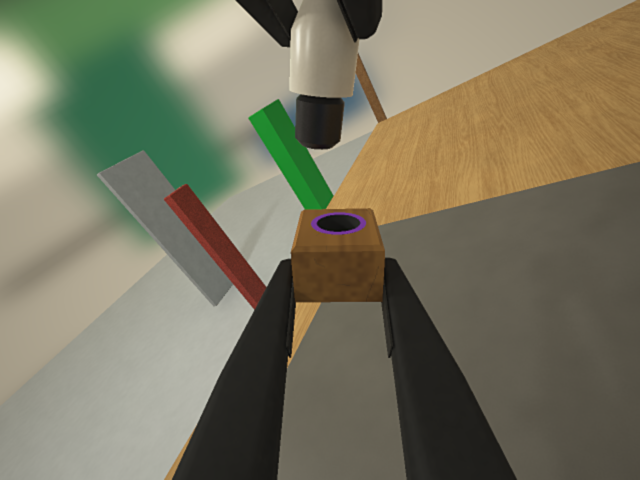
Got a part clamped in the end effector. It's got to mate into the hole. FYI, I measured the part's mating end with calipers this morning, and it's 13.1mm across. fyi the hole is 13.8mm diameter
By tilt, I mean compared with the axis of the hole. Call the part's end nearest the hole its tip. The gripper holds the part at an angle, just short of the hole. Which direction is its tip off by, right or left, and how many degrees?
Left, 7 degrees
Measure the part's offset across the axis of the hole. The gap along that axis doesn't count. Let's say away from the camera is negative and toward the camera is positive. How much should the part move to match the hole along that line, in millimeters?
+1.6 mm
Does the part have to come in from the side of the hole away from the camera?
Yes
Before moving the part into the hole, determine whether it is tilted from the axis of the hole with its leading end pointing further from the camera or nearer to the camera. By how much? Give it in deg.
5° further
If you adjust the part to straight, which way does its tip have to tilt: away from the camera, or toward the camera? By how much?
Toward the camera, 5 degrees
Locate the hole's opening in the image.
[338, 222]
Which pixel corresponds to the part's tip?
[317, 145]
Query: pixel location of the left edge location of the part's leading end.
[301, 143]
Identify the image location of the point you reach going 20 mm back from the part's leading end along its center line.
[323, 66]
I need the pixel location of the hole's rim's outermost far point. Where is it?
[337, 214]
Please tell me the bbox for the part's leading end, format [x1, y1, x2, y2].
[301, 140, 332, 149]
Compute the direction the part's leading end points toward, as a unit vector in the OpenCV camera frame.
[-0.08, 0.85, 0.52]
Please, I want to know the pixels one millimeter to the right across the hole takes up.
3.2
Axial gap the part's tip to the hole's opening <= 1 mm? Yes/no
No
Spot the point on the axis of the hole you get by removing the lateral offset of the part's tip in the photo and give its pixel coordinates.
[337, 145]
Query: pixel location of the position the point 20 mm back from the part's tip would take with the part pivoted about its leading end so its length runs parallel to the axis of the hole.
[313, 66]
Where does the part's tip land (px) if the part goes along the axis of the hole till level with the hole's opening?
[320, 221]
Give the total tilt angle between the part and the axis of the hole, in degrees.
8
